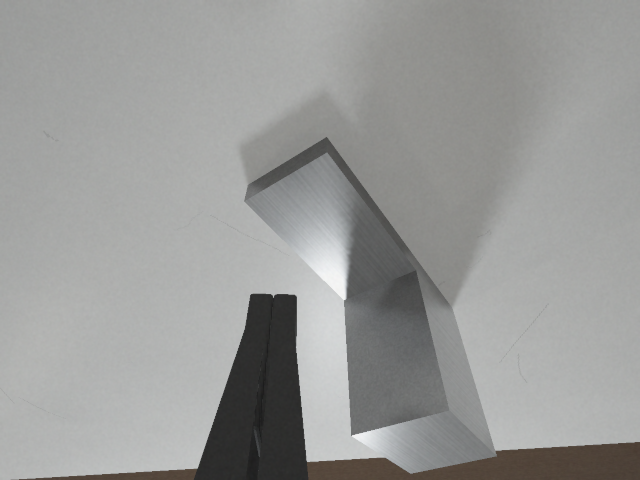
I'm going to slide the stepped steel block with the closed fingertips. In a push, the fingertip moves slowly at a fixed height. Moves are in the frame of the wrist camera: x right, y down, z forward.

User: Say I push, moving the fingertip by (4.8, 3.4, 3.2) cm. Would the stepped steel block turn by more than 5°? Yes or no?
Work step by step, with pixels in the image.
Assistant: The push goes from (274, 311) to (412, 388).
In the image, it goes mostly right.
The center of mass is at (399, 338). Projected to the push's height, it's at (406, 384).
The push's line passes through the center of mass.
Pushing right, through the center of mass, slides it with almost no turn.
Answer: No

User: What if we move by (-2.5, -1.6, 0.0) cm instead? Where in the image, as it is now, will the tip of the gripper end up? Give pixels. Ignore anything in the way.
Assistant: (190, 256)

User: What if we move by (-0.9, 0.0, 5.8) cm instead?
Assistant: (269, 287)

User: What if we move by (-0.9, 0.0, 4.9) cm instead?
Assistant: (266, 291)

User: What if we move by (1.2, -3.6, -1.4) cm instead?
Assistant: (313, 182)

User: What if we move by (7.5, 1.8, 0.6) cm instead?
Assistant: (523, 365)

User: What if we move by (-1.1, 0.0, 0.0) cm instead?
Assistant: (238, 311)

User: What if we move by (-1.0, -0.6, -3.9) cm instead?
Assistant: (199, 314)
